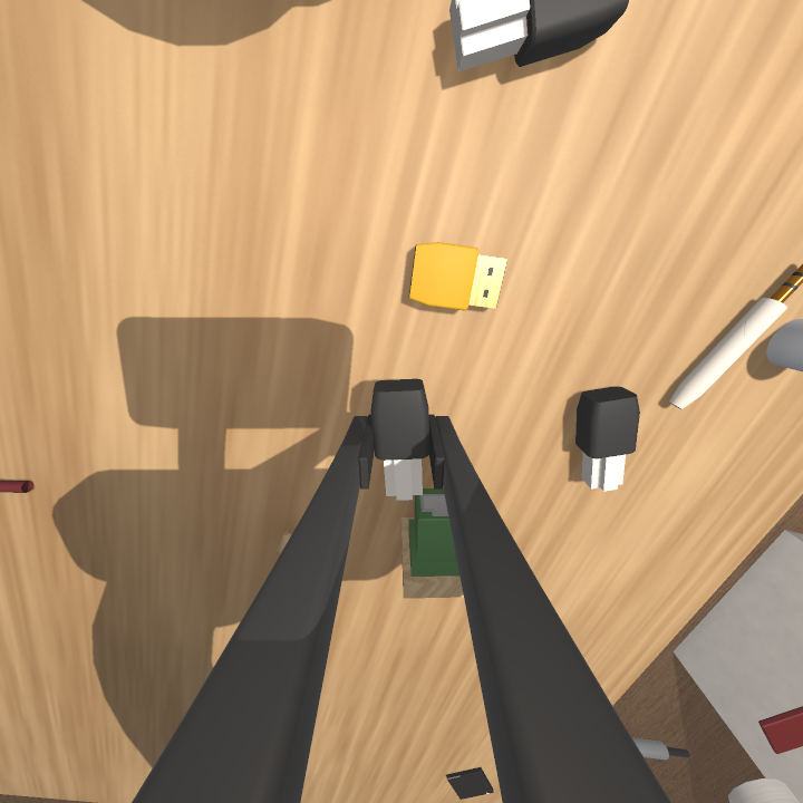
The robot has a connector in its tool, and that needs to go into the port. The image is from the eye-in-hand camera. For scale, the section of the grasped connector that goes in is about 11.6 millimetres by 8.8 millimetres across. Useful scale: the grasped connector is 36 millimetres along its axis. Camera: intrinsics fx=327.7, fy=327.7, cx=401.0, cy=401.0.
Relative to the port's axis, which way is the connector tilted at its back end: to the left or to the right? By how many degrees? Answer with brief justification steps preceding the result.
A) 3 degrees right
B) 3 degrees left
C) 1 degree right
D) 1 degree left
Tip at x=404, y=489
30 mm back along its center line: x=399, y=405
If it were straight, that would be at x=404, y=405
The difference has a component of 4.9 px to the left
At about 3.39 px/mm, that's 4.9 / 3.39 = 1.4 mm
Its back end leans asin(1.4 / 30) = 3° that way, so its tip points to the right
Answer: B

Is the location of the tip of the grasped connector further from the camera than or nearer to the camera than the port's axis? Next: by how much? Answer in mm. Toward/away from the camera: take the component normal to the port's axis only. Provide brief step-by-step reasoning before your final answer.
Tip at x=404, y=489, port at x=441, y=502
Gap along the axis ≈ 6.5 mm
Pushed straight in, it lands at x=404, y=505
Its miss has a component of 5.4 px nearer to the camera
Scale that way ≈ 1.96 px/mm
Offset = 5.4 / 1.96 = 2.8 mm
Answer: 2.8 mm nearer
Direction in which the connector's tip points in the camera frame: [0.05, 0.93, 0.37]
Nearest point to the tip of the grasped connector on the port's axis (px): x=442, y=486
